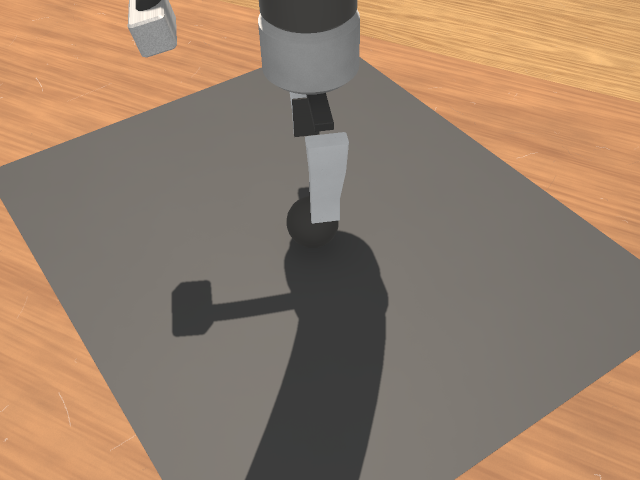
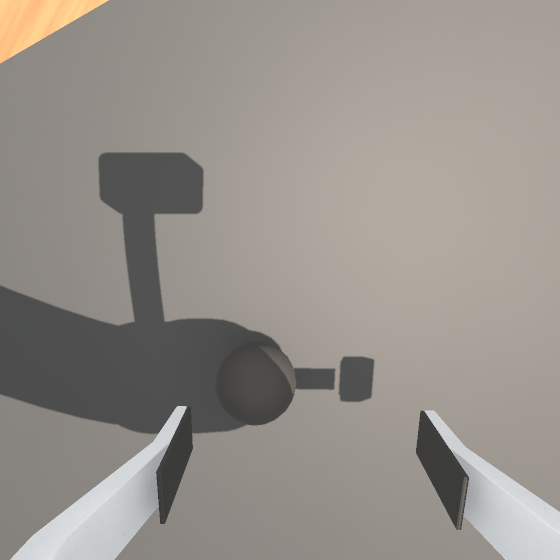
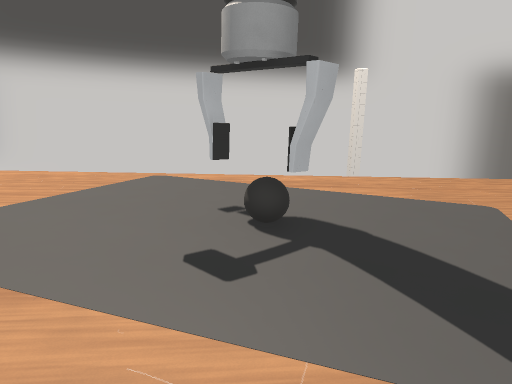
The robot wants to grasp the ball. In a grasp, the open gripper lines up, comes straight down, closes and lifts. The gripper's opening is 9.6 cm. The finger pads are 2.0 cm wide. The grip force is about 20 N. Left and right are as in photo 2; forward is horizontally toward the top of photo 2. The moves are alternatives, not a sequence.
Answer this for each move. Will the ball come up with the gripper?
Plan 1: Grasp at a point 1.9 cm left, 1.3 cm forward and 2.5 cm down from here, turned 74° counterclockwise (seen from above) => Yes
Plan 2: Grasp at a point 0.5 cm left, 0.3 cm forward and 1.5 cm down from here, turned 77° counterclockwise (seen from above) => No
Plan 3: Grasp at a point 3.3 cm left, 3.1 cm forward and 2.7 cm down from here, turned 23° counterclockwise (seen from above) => No
